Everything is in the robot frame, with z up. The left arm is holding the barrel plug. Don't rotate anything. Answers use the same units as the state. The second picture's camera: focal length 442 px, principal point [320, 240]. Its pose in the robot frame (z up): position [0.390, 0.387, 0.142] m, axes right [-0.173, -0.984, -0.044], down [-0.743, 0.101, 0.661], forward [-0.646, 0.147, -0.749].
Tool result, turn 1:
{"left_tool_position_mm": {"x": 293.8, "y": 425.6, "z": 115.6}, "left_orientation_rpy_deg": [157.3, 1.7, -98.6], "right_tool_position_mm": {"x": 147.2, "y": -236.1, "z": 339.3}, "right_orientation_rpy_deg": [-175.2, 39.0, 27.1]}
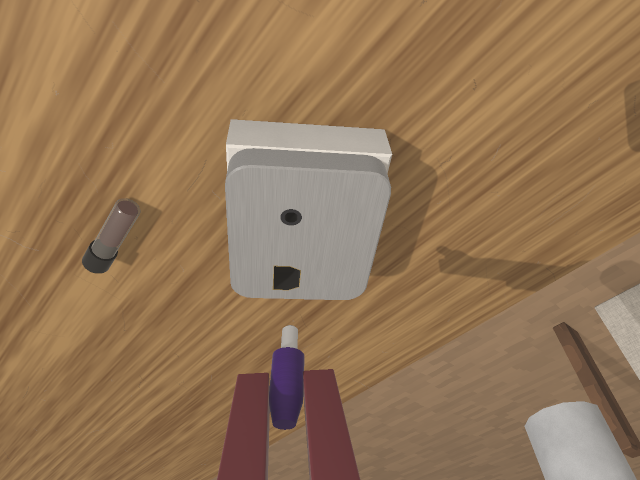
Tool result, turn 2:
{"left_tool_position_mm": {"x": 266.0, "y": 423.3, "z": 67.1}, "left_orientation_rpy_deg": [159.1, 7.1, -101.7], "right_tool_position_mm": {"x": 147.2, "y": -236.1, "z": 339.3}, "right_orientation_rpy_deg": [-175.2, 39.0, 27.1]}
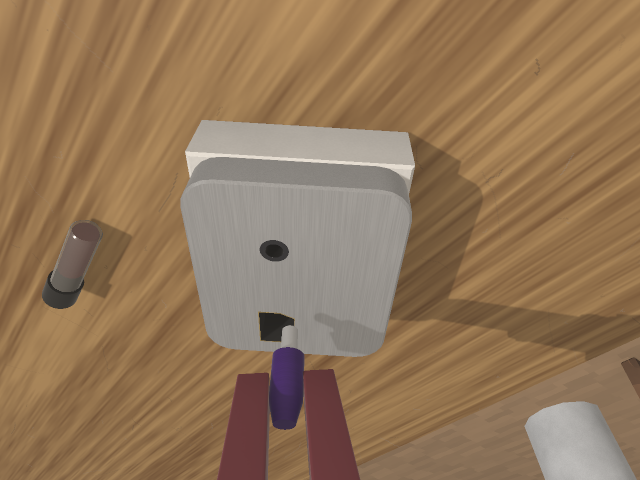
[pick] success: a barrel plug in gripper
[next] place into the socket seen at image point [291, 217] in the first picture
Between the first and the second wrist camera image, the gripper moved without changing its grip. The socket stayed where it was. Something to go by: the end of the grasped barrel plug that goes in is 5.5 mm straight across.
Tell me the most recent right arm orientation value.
[-175.2, 39.0, 27.1]

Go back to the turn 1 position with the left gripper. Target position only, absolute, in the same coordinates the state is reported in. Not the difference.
{"x": 293.8, "y": 425.6, "z": 115.6}
